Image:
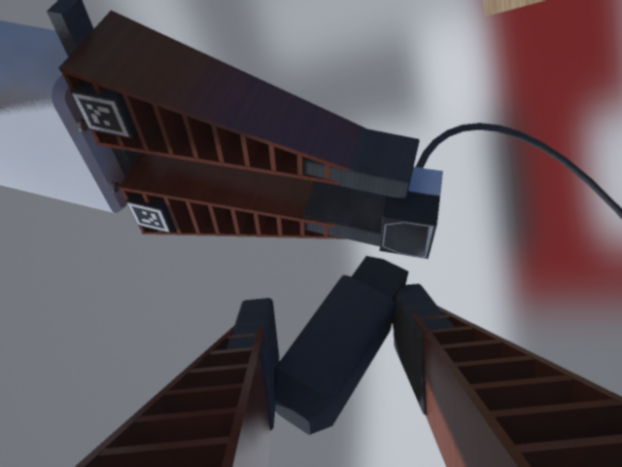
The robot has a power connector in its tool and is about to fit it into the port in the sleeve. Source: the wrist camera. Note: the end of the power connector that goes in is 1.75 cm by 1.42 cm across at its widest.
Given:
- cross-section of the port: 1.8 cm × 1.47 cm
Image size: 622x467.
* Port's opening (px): (406, 239)
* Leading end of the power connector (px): (385, 276)
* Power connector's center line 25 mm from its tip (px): (343, 338)
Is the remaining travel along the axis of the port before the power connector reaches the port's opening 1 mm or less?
No
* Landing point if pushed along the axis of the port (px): (393, 227)
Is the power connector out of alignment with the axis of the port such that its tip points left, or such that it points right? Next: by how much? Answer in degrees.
20.0° right
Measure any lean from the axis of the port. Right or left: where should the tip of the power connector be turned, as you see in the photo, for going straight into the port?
left
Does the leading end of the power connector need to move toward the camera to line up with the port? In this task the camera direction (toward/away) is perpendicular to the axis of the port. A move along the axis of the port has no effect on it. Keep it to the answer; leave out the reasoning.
No
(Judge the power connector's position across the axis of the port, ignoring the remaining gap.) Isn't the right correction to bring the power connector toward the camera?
No
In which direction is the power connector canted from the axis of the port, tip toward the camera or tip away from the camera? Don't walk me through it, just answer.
Away
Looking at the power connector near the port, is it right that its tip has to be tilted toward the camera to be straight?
Yes
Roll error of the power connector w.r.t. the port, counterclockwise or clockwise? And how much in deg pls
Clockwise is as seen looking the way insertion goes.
0.4° clockwise
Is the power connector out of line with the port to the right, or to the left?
left
